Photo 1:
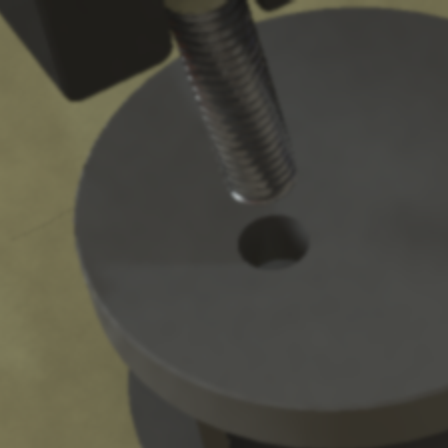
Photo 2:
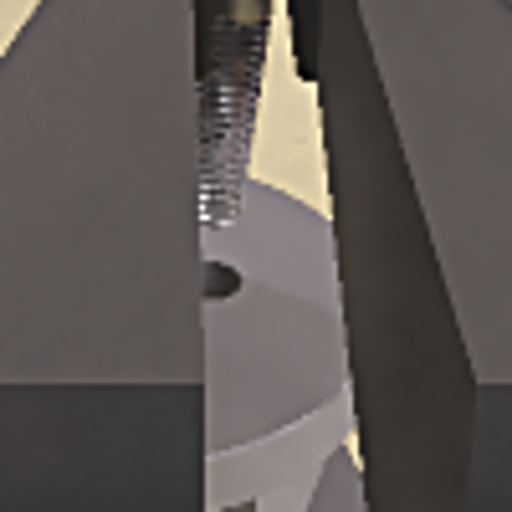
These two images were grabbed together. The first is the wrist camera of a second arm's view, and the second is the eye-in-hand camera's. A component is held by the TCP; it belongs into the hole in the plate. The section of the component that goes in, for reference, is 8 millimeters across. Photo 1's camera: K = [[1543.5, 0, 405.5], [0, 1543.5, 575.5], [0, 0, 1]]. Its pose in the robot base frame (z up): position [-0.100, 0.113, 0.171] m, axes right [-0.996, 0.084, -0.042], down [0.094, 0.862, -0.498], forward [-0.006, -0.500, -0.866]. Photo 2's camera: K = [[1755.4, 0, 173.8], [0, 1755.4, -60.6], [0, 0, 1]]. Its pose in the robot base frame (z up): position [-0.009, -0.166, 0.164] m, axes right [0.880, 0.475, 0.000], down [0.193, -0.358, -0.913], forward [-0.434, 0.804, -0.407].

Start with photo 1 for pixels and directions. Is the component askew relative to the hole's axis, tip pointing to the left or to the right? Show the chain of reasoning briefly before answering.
Tip at (262, 178)
20 mm back along its center line: (217, 39)
If it were straight, that would be at (237, 27)
The difference has a component of 21.9 px to the left
At about 10.45 px/mm, that's 21.9 / 10.45 = 2.1 mm
Its rear end leans asin(2.1 / 20) = 6° that way, so its tip points to the right
=> Right
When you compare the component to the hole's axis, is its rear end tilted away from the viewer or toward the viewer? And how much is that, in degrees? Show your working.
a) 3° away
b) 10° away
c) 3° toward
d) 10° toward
Tip at (262, 178)
20 mm back along its center line: (217, 39)
If it were straight, that would be at (237, 27)
The difference has a component of 7.6 px toward the viewer
At about 7.15 px/mm, that's 7.6 / 7.15 = 1.1 mm
Its rear end leans asin(1.1 / 20) = 3° that way, so its tip points away from the viewer
=> c
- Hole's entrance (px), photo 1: (274, 242)
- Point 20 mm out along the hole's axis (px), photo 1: (251, 107)
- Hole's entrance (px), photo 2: (208, 280)
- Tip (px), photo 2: (209, 209)
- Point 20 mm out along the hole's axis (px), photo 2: (209, 137)
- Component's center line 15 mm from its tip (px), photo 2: (225, 100)
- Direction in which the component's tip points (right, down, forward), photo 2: [-0.12, 0.91, 0.40]
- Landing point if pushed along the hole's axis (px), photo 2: (208, 280)
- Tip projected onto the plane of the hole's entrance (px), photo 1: (273, 242)
